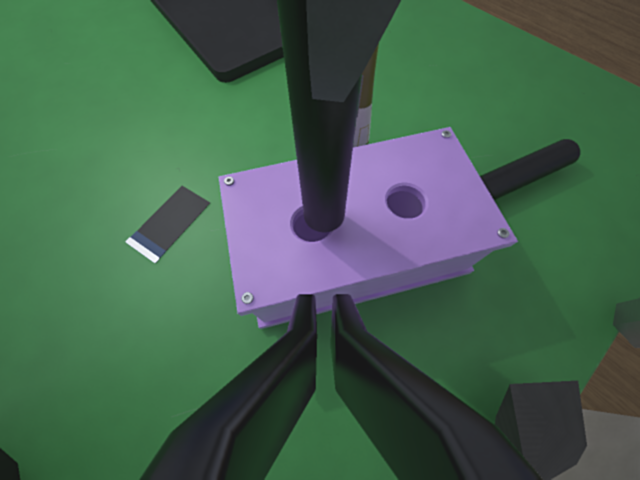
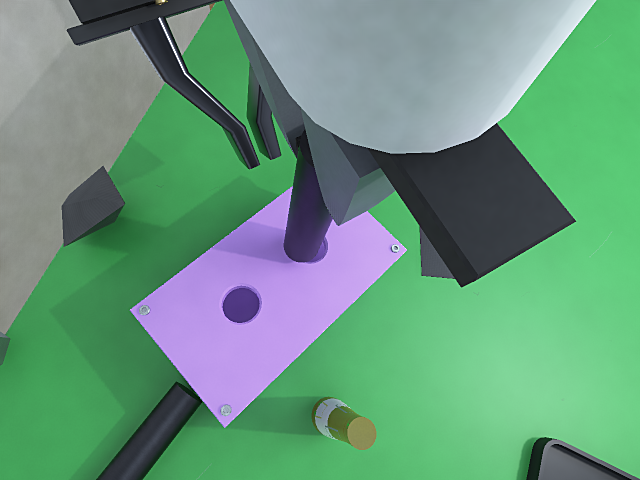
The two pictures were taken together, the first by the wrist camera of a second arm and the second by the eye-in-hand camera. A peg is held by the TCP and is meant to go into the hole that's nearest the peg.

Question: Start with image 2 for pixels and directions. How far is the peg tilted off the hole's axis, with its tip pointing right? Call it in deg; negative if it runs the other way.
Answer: -1.3
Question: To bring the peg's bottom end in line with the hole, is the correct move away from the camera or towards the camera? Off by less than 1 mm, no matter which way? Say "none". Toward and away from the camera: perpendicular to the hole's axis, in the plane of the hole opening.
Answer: Away
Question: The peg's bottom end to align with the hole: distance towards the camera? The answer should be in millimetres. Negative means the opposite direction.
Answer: -4.3
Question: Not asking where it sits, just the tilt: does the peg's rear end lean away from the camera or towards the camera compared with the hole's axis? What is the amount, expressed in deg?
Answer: Towards, 1.5 degrees
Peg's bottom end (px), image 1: [324, 214]
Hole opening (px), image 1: [312, 222]
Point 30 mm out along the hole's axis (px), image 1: [309, 188]
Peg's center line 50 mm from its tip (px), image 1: [324, 133]
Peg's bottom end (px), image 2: [301, 245]
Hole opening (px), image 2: [309, 245]
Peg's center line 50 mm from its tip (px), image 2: [312, 208]
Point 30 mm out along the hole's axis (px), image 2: [314, 224]
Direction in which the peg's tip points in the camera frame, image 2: [-0.14, 0.33, 0.93]
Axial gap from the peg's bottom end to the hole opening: 7.9 mm
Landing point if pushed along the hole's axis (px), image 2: [300, 250]
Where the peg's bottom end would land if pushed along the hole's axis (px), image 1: [324, 221]
